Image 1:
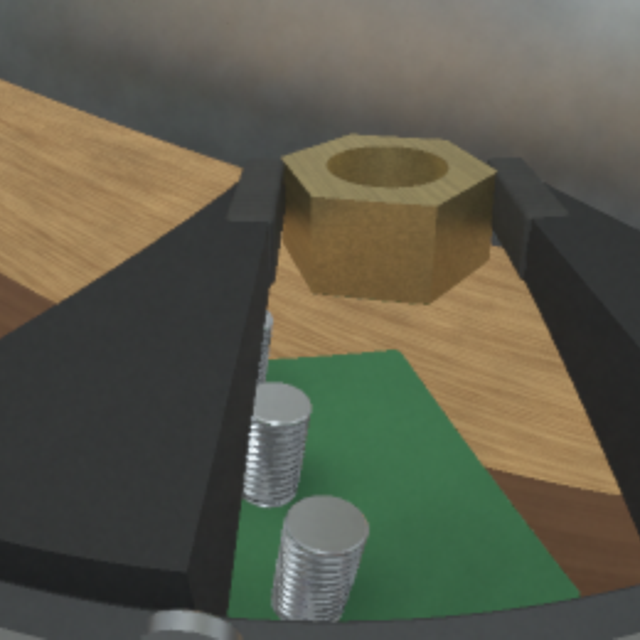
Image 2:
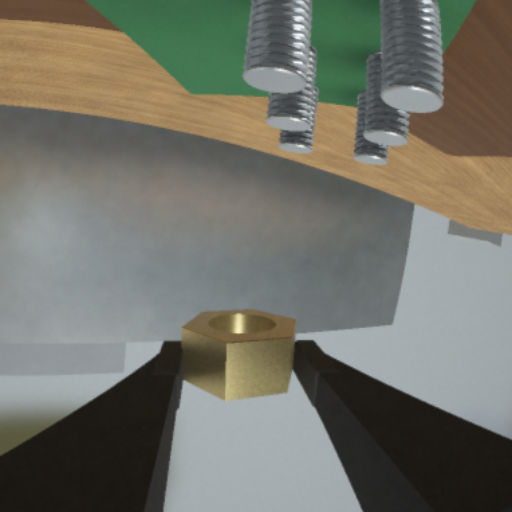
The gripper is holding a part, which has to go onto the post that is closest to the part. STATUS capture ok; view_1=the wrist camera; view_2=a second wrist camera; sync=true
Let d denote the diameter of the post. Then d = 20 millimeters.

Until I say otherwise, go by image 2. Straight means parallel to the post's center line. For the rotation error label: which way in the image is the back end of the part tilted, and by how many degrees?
Right, 7°
